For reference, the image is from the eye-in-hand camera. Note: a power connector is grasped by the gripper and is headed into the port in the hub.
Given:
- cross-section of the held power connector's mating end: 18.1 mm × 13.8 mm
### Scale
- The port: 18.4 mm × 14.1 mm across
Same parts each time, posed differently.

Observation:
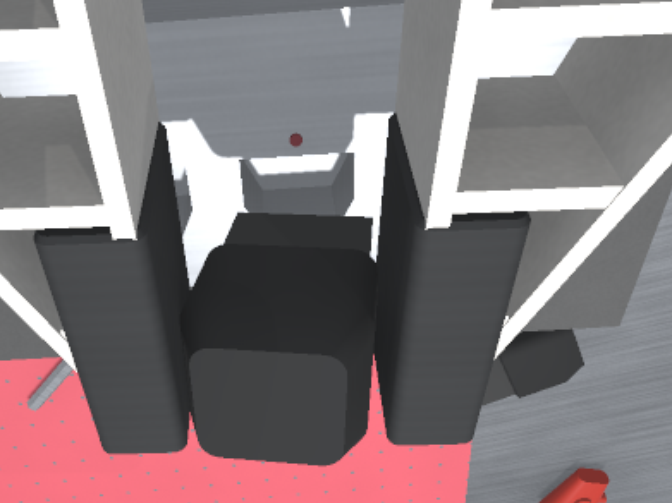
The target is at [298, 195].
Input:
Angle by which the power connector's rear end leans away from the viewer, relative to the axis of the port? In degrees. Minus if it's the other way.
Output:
-9.7
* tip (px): [304, 261]
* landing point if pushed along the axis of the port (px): [298, 172]

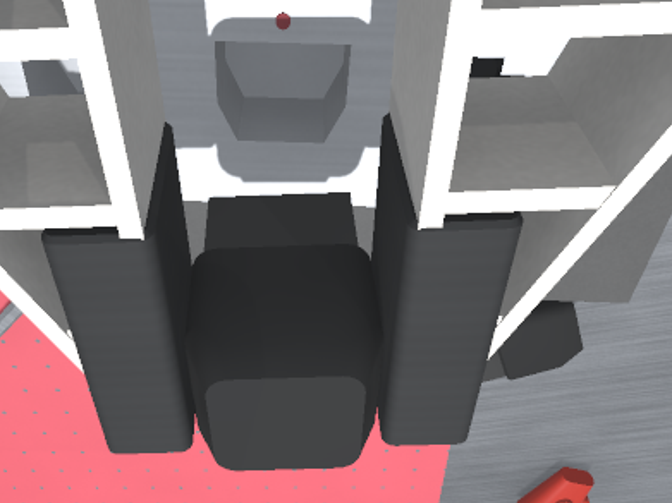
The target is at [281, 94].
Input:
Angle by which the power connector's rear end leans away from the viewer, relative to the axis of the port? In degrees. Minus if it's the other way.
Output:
-0.4
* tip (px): [280, 239]
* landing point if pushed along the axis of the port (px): [284, 166]

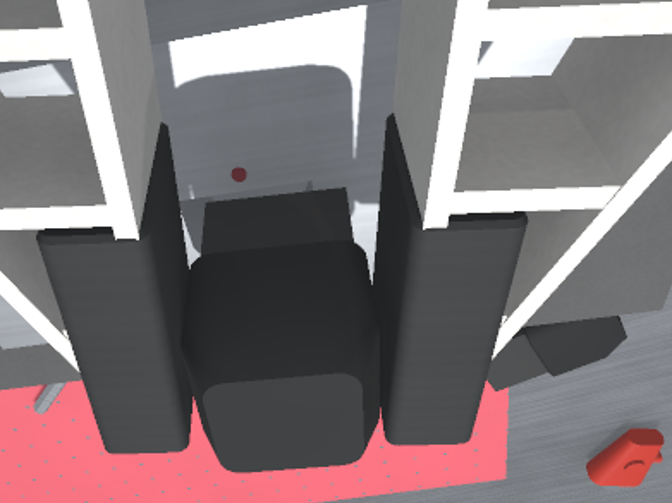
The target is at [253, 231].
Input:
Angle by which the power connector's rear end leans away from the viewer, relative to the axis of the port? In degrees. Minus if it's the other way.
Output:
-7.1
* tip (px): [280, 239]
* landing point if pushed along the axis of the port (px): [280, 216]

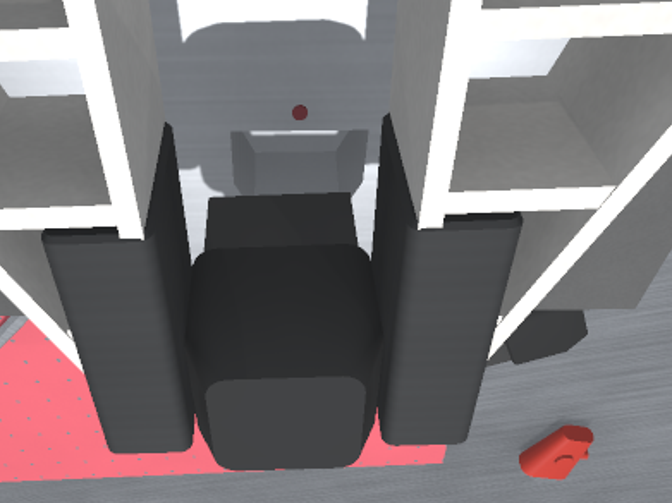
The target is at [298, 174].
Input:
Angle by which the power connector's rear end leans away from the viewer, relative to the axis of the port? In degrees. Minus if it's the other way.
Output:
-8.7
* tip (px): [280, 239]
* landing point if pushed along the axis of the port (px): [279, 187]

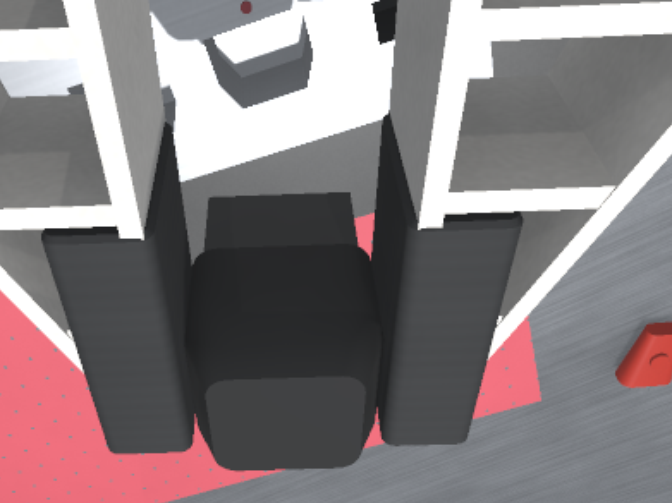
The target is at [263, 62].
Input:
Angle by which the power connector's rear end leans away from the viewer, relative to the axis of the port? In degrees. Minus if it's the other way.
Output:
0.4
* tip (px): [280, 239]
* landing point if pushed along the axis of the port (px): [266, 73]

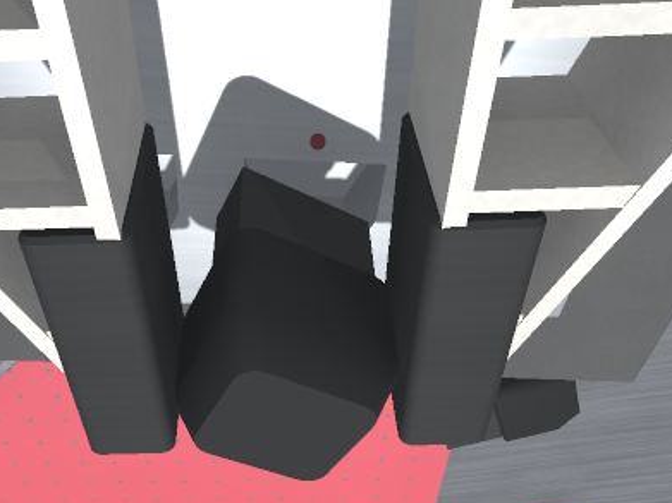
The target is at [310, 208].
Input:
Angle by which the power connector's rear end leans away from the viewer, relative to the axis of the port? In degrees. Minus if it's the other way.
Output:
1.3
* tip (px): [283, 233]
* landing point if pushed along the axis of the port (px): [282, 218]
